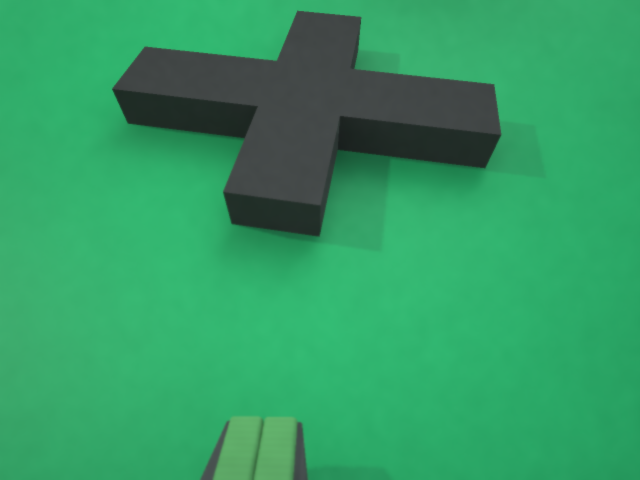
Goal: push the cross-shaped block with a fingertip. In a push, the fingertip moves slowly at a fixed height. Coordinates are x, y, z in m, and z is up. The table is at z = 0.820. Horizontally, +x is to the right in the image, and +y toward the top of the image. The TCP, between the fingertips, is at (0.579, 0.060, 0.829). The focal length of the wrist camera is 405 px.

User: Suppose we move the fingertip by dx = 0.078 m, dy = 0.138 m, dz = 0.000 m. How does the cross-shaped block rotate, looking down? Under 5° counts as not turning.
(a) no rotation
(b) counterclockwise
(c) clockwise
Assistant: b

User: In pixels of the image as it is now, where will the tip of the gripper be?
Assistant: (485, 67)

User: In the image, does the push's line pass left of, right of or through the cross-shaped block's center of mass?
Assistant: Right of it
